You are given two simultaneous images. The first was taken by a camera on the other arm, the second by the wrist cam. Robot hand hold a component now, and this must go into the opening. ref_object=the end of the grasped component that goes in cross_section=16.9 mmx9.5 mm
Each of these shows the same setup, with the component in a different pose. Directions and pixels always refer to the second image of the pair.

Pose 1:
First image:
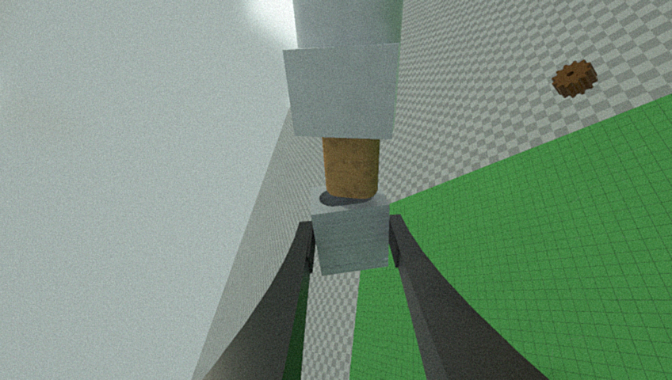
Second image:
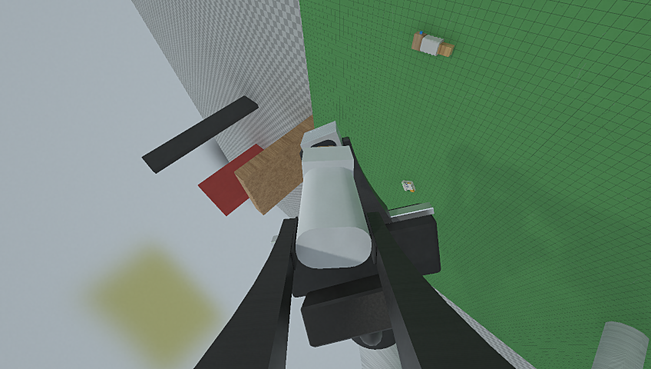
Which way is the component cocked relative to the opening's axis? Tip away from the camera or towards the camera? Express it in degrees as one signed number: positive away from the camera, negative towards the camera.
0

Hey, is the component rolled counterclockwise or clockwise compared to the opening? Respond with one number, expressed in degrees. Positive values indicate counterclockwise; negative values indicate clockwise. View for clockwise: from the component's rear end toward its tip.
-20
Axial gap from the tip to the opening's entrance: 2.6 mm

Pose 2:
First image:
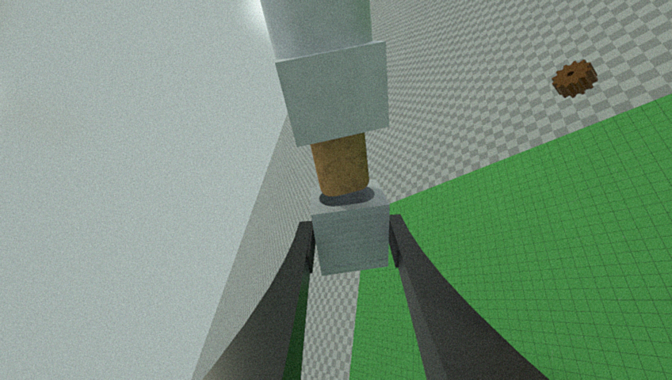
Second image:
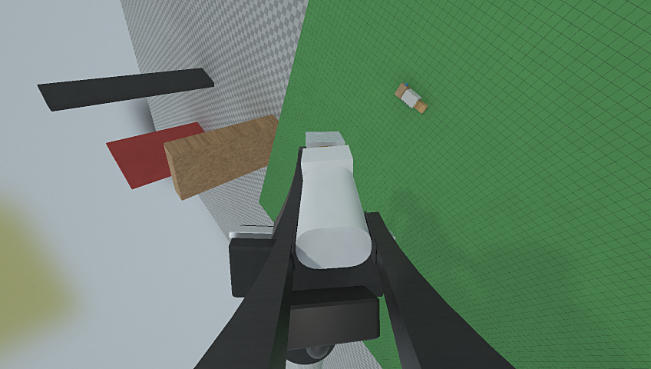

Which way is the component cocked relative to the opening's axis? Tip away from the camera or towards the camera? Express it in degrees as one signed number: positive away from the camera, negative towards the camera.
-1

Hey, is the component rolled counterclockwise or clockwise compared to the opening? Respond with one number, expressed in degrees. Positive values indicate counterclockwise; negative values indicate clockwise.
5
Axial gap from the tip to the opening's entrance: 2.3 mm
